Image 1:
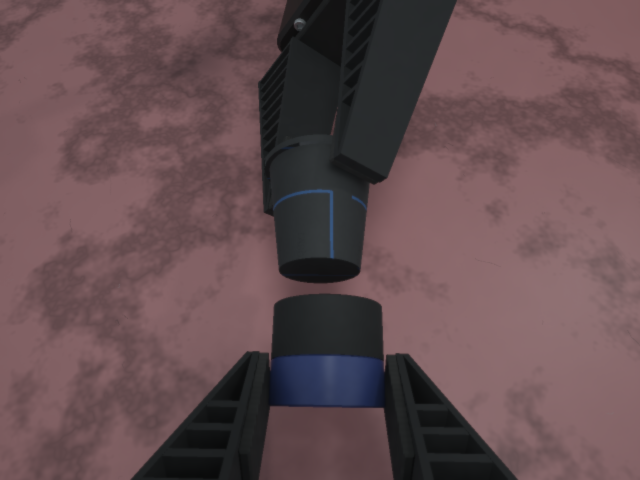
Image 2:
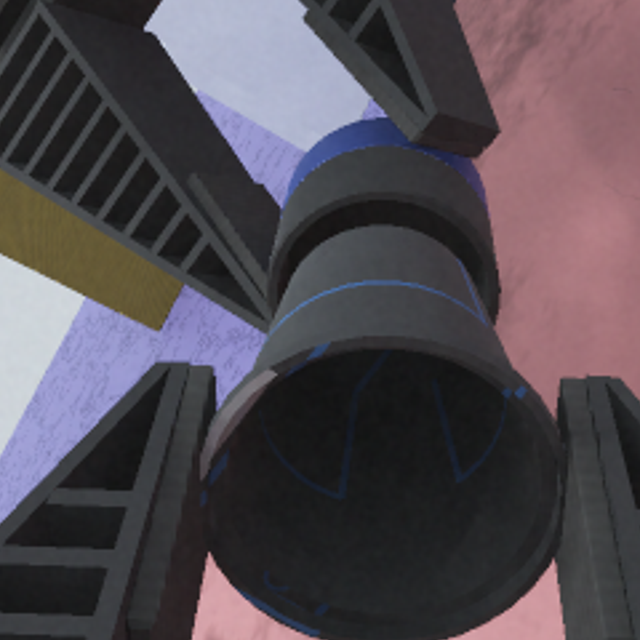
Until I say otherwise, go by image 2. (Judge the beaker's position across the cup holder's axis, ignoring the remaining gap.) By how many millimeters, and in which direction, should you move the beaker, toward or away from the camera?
3.0 mm away from the camera
